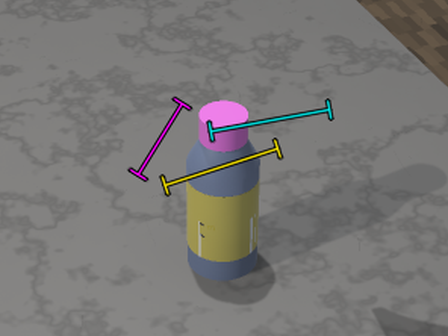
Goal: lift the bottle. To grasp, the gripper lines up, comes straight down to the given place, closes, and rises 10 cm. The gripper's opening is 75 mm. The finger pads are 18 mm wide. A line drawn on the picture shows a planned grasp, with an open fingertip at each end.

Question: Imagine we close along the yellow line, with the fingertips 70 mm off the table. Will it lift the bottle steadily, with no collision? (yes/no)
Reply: yes
